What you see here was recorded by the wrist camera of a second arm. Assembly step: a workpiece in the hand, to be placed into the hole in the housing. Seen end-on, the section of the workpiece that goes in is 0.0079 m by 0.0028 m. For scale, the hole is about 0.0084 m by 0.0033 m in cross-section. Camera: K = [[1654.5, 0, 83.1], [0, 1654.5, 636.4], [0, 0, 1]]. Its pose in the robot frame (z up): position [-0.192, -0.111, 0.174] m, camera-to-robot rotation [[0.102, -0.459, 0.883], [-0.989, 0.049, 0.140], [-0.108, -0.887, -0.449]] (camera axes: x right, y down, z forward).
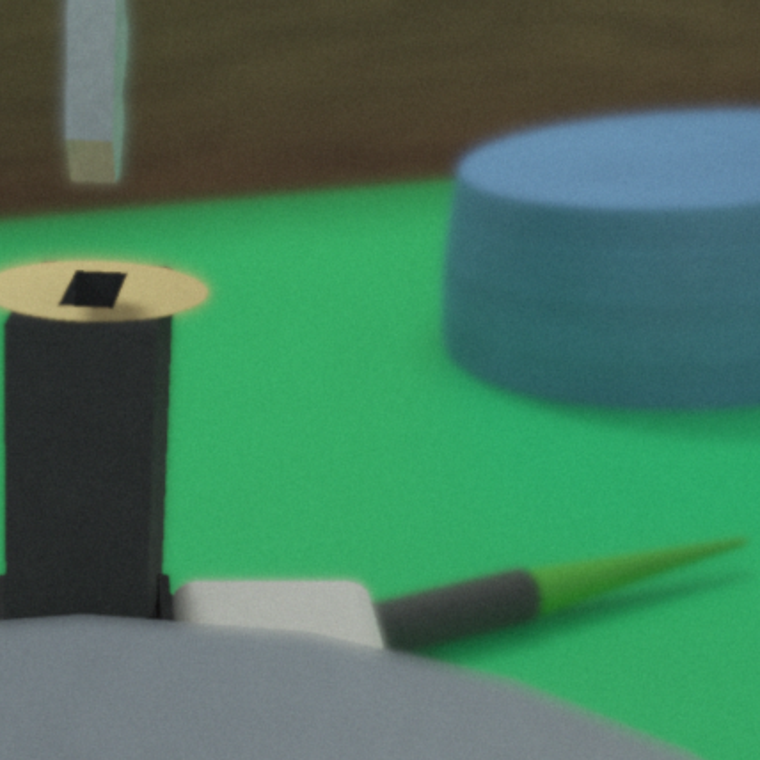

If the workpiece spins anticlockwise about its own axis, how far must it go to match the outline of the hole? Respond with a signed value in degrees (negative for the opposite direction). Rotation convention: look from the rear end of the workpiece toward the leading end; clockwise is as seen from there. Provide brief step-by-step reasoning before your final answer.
Across its leading end, its midline runs from (72, 178) to (118, 180)
Matched to the hole, that would run from (72, 178) to (118, 180)
So it's rolled about 0°
Final answer: 0

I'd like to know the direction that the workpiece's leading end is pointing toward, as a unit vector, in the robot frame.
[-0.01, 0.13, -0.99]

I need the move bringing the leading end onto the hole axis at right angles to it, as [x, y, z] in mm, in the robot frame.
[-2.4, -0.2, 0.0]

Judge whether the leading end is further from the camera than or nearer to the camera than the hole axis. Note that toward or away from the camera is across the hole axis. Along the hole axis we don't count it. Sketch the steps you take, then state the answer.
Leading end at (95, 179), hole at (93, 289)
Gap along the axis ≈ 6.1 mm
Pushed straight in, it lands at (93, 279)
Its miss has a component of 10.3 px further from the camera
Scale that way ≈ 4.25 px/mm
Offset = 10.3 / 4.25 = 2.4 mm
Final answer: Further

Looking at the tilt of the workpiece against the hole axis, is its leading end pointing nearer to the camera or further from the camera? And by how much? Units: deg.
0°

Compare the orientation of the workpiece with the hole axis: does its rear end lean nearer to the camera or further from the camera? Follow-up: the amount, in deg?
0°

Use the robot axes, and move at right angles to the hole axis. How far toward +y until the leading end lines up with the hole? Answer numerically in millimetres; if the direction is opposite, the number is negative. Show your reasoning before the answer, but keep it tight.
Move to the right ≈ 0.0 mm, along [0.09, -0.99, -0.12]
Move further from the camera ≈ -2.4 mm, along [1.00, 0.09, 0.00]
y: 0.0 × -0.99 + -2.4 × 0.09 = -0.2 mm
Final answer: -0.2
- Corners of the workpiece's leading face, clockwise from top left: (75, 174), (120, 176), (116, 184), (70, 182)
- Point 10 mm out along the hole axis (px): (96, 118)
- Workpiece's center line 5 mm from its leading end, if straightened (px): (97, 92)
